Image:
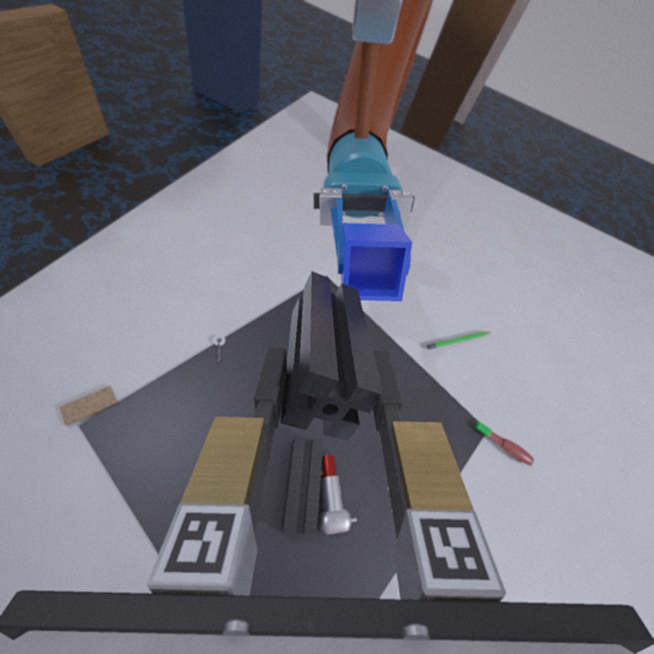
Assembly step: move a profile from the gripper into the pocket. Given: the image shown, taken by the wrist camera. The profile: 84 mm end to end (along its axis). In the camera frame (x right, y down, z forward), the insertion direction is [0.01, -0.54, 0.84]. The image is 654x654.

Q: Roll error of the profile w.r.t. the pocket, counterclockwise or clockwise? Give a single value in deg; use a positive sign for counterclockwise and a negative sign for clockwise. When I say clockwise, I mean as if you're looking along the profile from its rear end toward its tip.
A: -23

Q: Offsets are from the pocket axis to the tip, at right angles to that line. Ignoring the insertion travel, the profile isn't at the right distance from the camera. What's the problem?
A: It's too far from the camera.

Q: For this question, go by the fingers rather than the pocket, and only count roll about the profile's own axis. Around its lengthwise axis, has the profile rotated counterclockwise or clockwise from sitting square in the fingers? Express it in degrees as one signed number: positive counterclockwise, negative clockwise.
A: -23

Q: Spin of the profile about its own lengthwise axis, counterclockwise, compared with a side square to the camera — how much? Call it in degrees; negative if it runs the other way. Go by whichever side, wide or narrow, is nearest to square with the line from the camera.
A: -27

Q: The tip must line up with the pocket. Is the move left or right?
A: Right

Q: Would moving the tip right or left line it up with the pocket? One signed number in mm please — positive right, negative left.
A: 32.5

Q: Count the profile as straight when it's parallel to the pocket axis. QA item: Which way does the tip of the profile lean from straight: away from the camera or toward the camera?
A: The tip leans 2° toward the camera.

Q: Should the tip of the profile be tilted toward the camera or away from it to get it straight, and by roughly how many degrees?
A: Away from the camera, 2°
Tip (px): (324, 300)
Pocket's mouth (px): (375, 272)
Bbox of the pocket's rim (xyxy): [347, 245, 406, 297]
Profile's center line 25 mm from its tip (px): (325, 323)
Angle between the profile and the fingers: 3 degrees
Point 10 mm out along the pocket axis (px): (377, 279)
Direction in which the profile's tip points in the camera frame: [-0.03, -0.57, 0.82]
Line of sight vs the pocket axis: 24 degrees
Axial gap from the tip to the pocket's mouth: 8.9 mm
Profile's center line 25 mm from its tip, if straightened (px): (323, 322)
